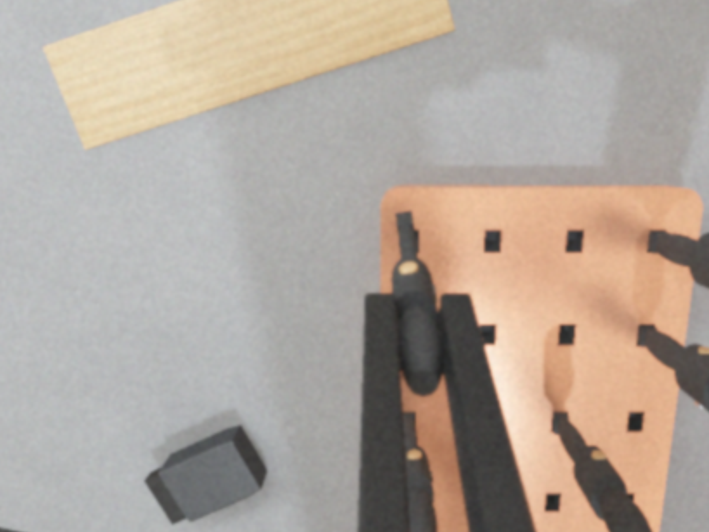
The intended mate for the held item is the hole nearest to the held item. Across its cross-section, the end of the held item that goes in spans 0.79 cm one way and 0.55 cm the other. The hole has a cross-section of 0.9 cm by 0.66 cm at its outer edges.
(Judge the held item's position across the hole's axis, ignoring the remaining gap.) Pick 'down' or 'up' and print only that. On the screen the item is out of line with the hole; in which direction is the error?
up
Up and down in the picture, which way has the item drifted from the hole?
Up
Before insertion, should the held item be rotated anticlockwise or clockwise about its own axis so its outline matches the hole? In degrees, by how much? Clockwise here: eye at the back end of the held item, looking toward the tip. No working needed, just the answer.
clockwise, 11.0°
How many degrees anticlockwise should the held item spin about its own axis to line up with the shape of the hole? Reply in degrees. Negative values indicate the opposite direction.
-11.0
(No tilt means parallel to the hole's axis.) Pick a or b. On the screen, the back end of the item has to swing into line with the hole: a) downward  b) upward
b
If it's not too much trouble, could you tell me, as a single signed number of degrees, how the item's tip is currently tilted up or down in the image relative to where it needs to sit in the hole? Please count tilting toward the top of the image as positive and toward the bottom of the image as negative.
+17.5°
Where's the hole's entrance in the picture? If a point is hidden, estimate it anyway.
(410,241)
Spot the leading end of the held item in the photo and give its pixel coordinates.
(405,221)
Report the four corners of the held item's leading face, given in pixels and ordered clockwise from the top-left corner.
(395,212), (411,209), (415,230), (399,233)
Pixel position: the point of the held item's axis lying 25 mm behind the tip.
(409,258)
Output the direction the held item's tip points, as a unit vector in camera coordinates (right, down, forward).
[0.00, -0.51, 0.86]
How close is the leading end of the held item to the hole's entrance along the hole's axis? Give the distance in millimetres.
Can't tell exactly from nearly end-on: about 4 to 26 mm. A look from the side would settle it.
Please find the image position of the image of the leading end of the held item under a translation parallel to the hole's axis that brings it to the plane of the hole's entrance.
(402,214)
